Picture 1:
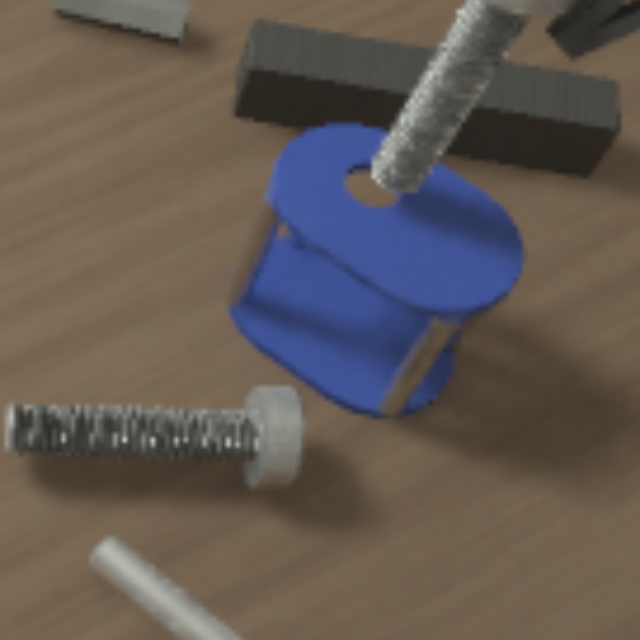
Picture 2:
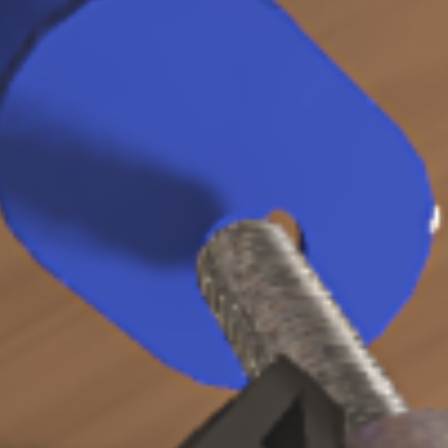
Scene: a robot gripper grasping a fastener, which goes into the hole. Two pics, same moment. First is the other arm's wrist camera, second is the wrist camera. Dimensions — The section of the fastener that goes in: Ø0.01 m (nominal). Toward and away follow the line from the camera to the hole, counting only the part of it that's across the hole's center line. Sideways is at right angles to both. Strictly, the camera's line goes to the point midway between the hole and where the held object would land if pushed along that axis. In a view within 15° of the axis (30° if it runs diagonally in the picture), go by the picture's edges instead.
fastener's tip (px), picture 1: (396, 173)
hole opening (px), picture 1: (373, 184)
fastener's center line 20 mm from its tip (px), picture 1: (445, 94)
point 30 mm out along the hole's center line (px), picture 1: (435, 58)
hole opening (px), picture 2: (252, 257)
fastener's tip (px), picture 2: (245, 265)
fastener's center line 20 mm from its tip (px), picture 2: (306, 362)
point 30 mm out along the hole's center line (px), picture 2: (361, 416)
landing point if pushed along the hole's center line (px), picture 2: (230, 243)
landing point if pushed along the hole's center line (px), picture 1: (387, 191)
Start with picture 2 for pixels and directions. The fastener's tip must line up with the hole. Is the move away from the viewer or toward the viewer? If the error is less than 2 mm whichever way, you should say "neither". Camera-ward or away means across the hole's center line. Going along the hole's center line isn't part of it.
away
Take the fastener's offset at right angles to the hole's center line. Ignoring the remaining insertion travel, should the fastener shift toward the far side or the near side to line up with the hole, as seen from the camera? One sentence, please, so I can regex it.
It should shift toward the far side.
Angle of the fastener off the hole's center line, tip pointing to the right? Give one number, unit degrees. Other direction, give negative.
1
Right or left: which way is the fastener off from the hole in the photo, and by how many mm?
Left, 1.0 mm
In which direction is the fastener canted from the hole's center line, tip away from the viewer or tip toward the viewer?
away
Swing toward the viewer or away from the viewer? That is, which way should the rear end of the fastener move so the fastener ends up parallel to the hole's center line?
away
